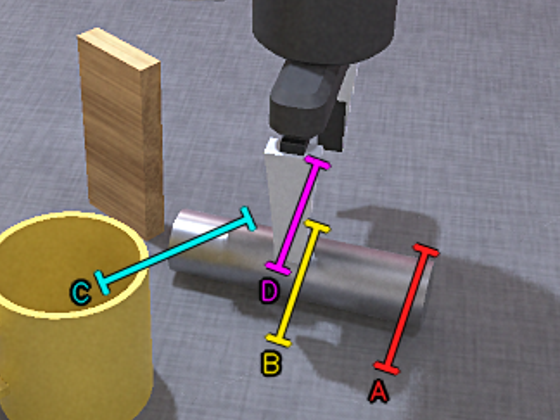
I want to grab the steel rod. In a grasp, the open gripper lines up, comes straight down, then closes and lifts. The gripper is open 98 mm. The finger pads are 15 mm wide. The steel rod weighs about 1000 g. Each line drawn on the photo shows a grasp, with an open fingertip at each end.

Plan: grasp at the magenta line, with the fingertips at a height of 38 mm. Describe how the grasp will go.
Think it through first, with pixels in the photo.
Open fingertips: (278, 268) and (317, 162)
Way in: clear.
Between the pads: nothing. They close 3 mm short of it.
Answer: The fingers miss it, and close on air.
